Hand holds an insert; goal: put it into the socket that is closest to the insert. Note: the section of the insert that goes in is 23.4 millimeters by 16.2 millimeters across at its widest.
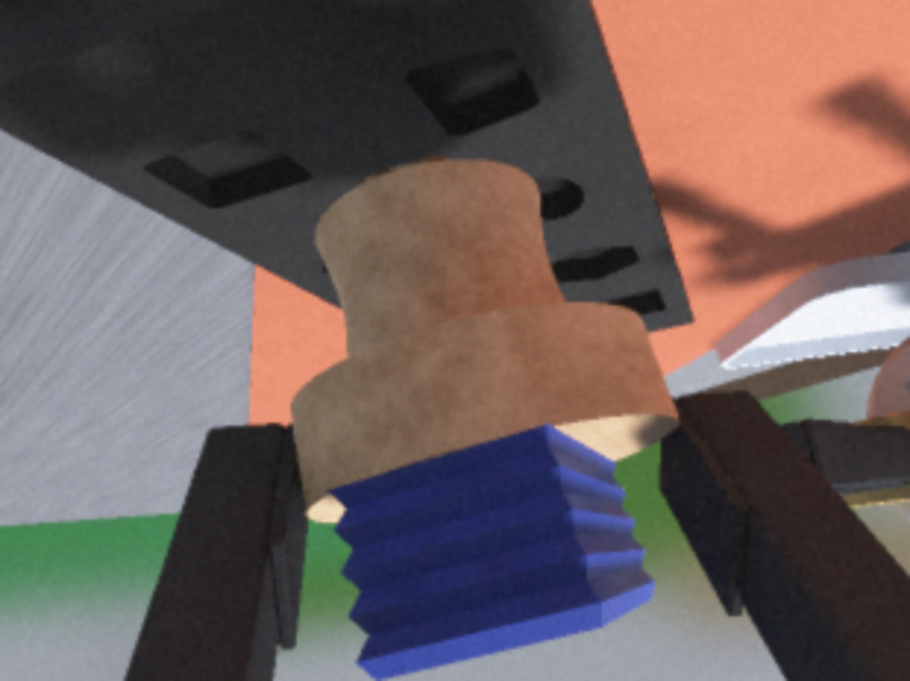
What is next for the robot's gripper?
Tilt the insert's back end 5 degrees left, pivoting on its tip. Move the insert 11.3 mm right and 3.2 mm closer to the camera. Then guide it straight in.
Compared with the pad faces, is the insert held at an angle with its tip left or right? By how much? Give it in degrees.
left, 9 degrees
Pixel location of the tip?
x=419, y=185
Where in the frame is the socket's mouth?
x=477, y=93
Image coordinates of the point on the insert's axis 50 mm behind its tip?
x=508, y=524
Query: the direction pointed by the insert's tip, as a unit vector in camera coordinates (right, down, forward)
[-0.22, -0.86, 0.46]
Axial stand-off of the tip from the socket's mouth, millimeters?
12.5 mm
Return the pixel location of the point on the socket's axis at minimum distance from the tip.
x=491, y=163
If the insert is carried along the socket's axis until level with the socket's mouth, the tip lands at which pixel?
x=408, y=116
